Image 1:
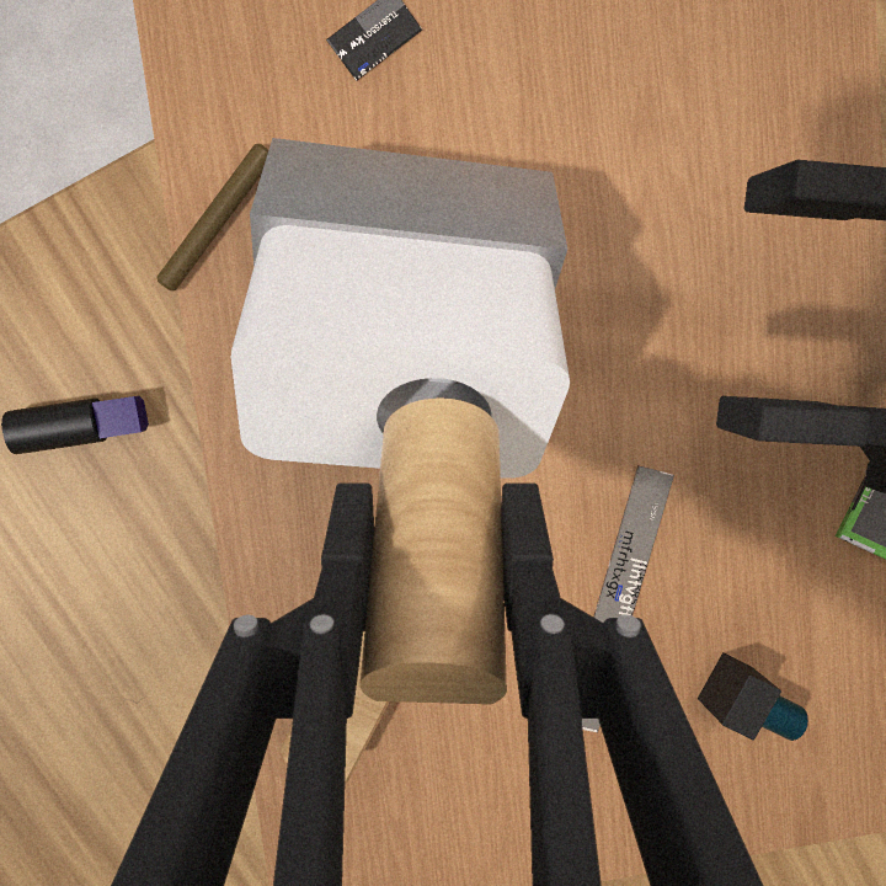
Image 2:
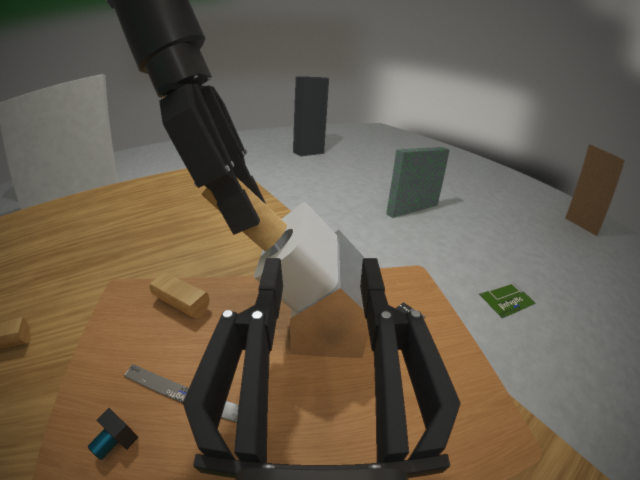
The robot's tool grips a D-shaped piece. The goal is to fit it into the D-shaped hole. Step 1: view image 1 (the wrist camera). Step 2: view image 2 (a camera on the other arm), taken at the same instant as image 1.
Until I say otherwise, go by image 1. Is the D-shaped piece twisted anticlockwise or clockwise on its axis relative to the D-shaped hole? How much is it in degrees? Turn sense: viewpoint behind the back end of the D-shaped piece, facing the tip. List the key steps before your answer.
Across its tip, its midline runs from x=384, y=434 to x=498, y=437
Matched to the D-shaped hole, that would run from x=384, y=430 to x=497, y=441
So it's rolled about 7° anticlockwise
Final answer: 7° anticlockwise
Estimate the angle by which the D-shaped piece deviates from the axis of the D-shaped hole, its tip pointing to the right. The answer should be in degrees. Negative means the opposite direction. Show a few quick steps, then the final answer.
Tip at x=441, y=435
50 mm back along its center line: x=436, y=594
If it were straight, that would be at x=442, y=590
The difference has a component of 5.8 px to the left
At about 4.04 px/mm, that's 5.8 / 4.04 = 1.4 mm
Its back end leans asin(1.4 / 50) = 2° that way, so its tip points to the right
Final answer: 2
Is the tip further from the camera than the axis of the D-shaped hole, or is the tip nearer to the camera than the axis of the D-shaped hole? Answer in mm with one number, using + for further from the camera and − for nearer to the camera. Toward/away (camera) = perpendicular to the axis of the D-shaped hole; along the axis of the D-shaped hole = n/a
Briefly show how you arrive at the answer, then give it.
Image 1: tip at x=441, y=435, D-shaped hole at x=434, y=418
Image 2: tip at x=274, y=238, D-shaped hole at x=279, y=242
Let g be the gap along the axis, d the offset away from image 1's camera, and s the offset to the right in image 1
s ≈ 2.1 mm
In image 1 it looks 5.0 mm out along the axis: 0.75 g + 0.66 d = 5.0
In image 2 it looks 0.3 mm across the axis (down is positive): 0.93 d + 0.37 s = 0.3
Solving: g = 7.1 mm, d = -0.5 mm
Final answer: -0.5
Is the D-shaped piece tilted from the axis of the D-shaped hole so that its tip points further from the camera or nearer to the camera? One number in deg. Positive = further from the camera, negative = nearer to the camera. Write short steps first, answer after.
Tip at x=441, y=435
50 mm back along its center line: x=436, y=594
If it were straight, that would be at x=442, y=590
The difference has a component of 4.3 px further from the camera
At about 1.94 px/mm, that's 4.3 / 1.94 = 2.2 mm
Its back end leans asin(2.2 / 50) = 3° that way, so its tip points nearer to the camera
Final answer: -3
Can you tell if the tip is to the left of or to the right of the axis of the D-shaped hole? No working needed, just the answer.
right
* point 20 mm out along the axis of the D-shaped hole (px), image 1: x=433, y=472
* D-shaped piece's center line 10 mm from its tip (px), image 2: x=265, y=230
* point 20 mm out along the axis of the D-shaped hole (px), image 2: x=263, y=227
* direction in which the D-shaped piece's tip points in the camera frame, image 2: [0.68, 0.65, 0.33]
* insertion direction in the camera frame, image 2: [0.65, 0.66, 0.37]
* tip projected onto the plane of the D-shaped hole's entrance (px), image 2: x=279, y=243
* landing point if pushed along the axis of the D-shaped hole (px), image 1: x=441, y=417
